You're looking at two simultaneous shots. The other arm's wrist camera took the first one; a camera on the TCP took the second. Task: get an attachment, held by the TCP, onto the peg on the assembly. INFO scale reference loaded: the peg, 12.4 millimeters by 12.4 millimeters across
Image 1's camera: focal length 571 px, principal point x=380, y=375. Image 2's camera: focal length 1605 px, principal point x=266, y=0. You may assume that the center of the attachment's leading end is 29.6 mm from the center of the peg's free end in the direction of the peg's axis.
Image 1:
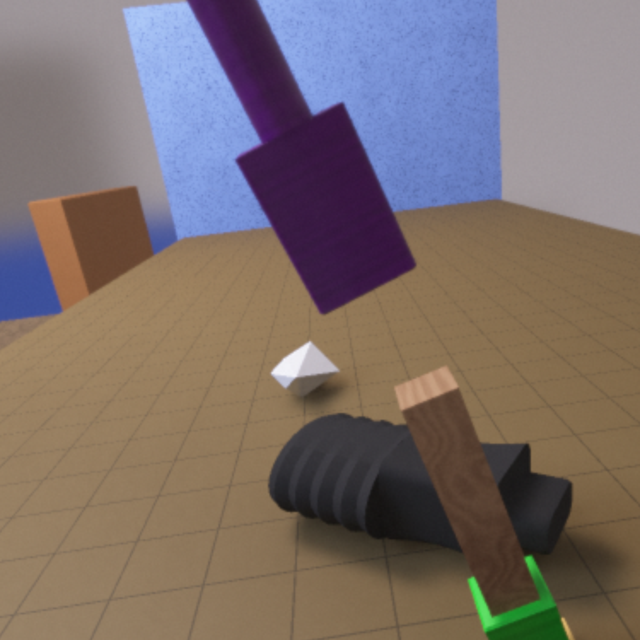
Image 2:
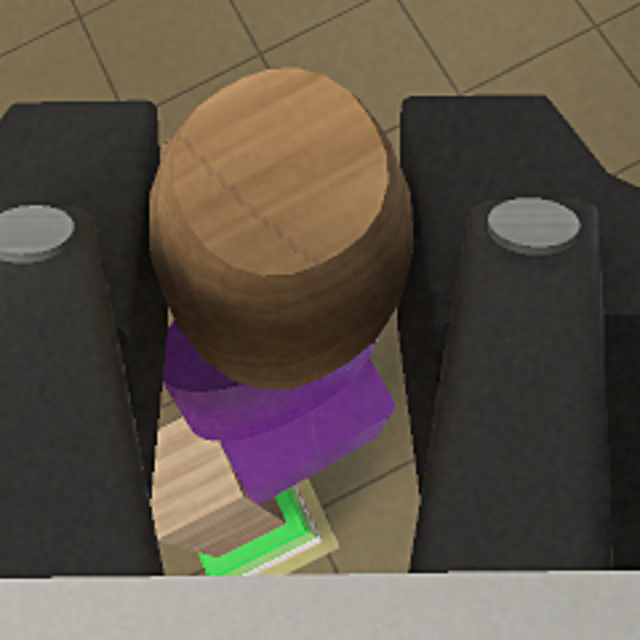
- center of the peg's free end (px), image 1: x=424, y=387
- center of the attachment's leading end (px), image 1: x=362, y=279
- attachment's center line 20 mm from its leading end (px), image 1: x=303, y=161
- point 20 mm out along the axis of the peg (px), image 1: x=389, y=301
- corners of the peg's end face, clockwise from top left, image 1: x=394, y=387, x=446, y=365, x=458, y=387, x=400, y=410
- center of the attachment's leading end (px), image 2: x=283, y=403
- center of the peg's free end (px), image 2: x=180, y=472
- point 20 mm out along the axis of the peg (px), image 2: x=153, y=457
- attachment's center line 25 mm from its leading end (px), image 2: x=283, y=376
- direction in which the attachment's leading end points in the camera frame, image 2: [0.01, 0.34, 0.94]
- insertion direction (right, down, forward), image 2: [0.11, 0.36, 0.93]
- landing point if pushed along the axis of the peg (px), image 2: x=305, y=433
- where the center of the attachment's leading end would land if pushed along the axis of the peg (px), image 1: x=425, y=427
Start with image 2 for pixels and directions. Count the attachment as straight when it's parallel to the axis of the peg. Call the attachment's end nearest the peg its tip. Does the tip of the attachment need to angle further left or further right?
Further right
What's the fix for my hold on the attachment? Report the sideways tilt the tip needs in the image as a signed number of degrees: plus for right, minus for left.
5.4°
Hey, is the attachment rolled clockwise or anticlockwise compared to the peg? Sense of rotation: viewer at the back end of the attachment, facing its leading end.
anticlockwise
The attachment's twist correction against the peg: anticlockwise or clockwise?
The twist correction is clockwise.
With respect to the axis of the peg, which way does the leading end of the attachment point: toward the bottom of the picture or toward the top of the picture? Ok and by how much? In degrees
1.2° up
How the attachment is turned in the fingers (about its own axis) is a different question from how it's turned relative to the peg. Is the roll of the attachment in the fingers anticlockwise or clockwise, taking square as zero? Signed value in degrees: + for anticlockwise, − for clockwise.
+28.2
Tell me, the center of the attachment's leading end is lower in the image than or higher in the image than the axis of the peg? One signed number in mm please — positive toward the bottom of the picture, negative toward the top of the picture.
-4.7
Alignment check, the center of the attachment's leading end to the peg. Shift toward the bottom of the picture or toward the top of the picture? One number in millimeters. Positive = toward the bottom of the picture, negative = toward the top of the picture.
+4.7
